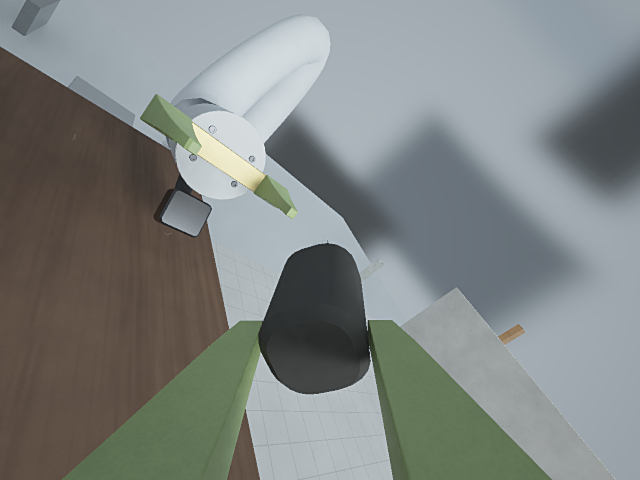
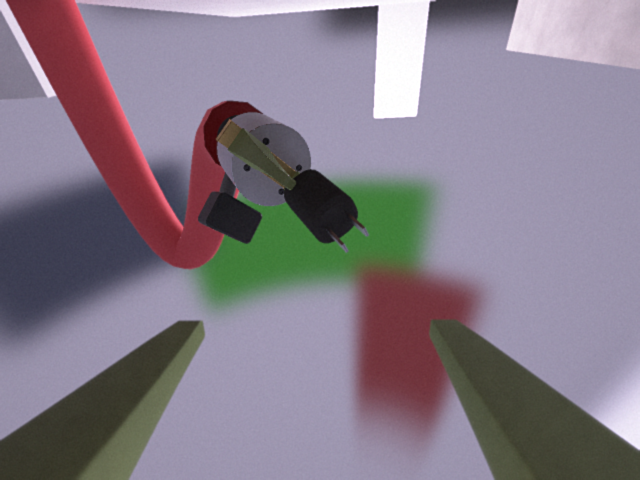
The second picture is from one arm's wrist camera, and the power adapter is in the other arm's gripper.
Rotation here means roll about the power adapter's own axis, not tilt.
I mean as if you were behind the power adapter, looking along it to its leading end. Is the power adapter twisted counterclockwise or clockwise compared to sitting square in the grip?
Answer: counterclockwise
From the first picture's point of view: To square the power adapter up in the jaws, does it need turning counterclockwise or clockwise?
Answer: clockwise
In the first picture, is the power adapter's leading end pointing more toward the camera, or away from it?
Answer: away
